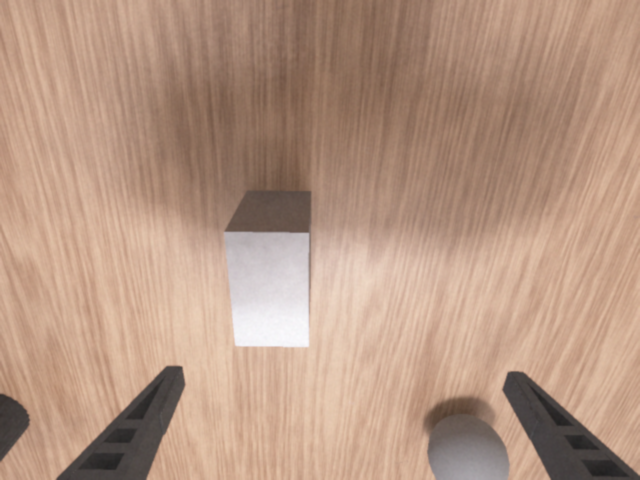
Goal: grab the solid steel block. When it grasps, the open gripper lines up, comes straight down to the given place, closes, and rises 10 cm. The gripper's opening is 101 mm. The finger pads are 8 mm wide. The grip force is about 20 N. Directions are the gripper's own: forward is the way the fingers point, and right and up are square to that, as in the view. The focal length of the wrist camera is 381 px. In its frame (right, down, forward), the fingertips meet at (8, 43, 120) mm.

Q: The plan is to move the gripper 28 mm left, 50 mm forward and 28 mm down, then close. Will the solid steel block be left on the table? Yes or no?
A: Yes

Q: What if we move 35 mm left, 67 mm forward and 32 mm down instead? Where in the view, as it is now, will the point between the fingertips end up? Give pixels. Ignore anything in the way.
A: (266, 324)

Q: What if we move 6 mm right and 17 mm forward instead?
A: (359, 341)

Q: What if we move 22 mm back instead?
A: (350, 440)

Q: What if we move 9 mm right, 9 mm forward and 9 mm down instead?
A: (369, 378)
